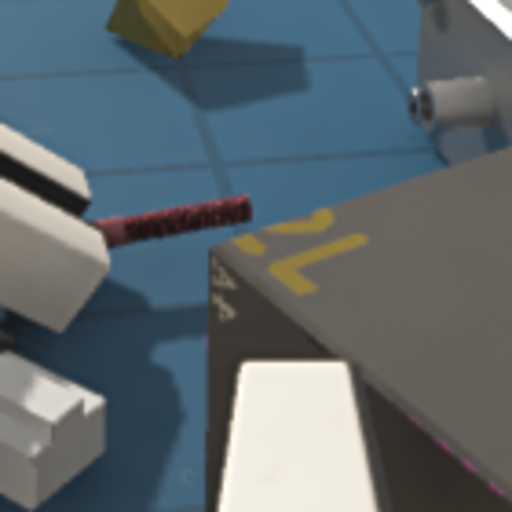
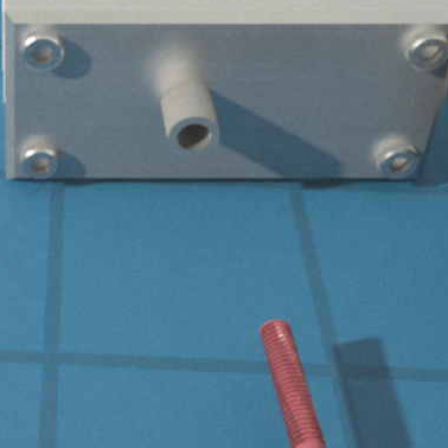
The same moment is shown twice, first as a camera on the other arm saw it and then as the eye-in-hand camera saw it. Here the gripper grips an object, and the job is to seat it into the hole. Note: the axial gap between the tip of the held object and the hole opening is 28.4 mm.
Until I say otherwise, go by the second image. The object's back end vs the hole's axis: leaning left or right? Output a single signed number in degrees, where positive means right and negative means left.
1
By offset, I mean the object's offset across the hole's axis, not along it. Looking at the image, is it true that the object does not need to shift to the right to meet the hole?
Yes
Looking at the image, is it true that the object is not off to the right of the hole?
No
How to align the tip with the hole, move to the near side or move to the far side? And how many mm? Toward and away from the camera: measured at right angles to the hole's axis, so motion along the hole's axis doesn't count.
near side, 11 mm
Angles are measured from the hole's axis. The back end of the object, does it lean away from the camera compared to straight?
Yes
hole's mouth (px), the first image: (426, 108)
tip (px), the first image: (248, 208)
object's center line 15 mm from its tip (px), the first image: (142, 227)
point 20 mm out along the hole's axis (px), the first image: (294, 120)
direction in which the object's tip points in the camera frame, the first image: [0.96, -0.11, 0.27]
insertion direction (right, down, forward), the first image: [0.97, -0.05, 0.25]
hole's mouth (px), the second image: (193, 137)
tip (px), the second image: (274, 328)
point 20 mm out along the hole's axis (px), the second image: (214, 232)
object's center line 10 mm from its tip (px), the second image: (293, 395)
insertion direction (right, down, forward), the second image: [0.00, -0.59, 0.81]
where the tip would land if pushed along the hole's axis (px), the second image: (237, 184)
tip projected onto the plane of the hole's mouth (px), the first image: (441, 187)
